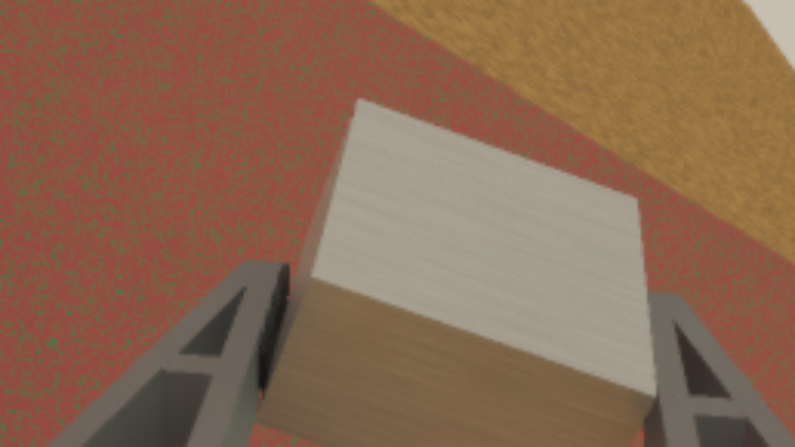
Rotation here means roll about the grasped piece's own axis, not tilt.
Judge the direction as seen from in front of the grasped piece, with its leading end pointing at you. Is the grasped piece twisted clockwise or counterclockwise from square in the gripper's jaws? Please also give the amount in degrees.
Counterclockwise, 17.1°
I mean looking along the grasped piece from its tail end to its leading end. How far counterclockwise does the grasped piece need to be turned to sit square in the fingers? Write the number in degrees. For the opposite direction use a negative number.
+17.1
